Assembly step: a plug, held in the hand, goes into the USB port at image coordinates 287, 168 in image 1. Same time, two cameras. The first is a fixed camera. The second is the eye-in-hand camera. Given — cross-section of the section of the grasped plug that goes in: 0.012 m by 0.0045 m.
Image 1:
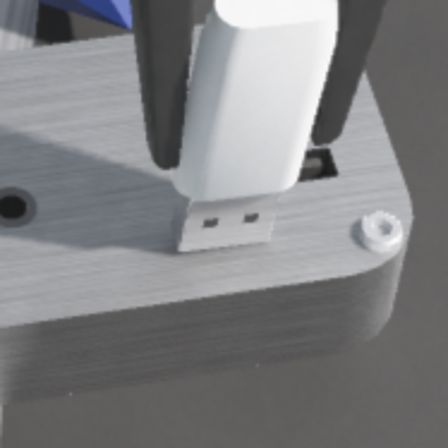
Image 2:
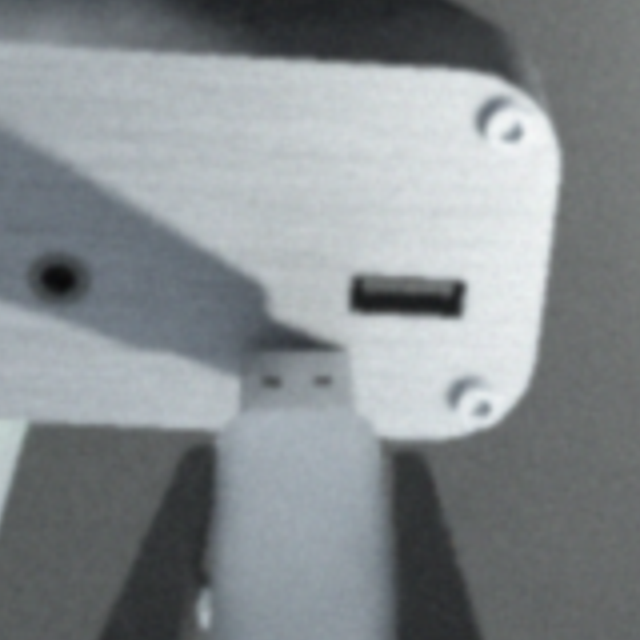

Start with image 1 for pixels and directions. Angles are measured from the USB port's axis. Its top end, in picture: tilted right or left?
right
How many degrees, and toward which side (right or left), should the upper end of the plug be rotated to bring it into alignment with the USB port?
4° to the left
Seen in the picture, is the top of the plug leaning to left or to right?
right
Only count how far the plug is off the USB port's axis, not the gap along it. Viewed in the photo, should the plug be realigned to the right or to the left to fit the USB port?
Right
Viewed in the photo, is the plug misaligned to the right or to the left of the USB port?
Left
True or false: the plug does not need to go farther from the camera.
False
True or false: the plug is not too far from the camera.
True
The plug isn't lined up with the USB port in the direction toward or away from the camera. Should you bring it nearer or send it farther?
Farther
